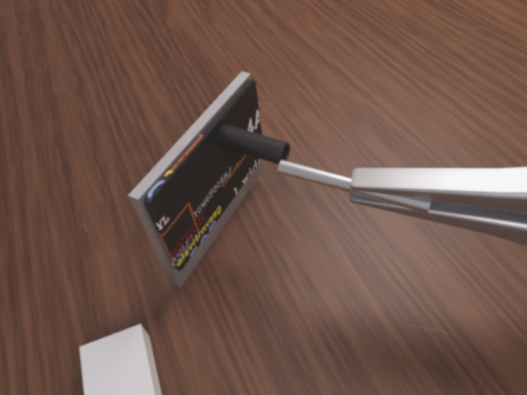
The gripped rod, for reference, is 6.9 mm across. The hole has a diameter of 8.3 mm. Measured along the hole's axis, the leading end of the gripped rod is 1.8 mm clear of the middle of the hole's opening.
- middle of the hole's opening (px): [285, 154]
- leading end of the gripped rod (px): [280, 166]
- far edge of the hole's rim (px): [287, 155]
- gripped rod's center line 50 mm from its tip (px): [378, 192]
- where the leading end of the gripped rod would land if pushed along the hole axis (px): [277, 165]

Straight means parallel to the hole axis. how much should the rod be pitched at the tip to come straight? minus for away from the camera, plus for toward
-2°

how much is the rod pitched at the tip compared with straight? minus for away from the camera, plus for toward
+2°

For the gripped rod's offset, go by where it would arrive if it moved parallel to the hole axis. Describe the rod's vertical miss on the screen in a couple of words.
Too far down

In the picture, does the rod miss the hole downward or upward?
It misses downward in the picture.

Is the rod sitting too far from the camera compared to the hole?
No

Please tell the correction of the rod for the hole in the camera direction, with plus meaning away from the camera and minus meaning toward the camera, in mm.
+5.6 mm
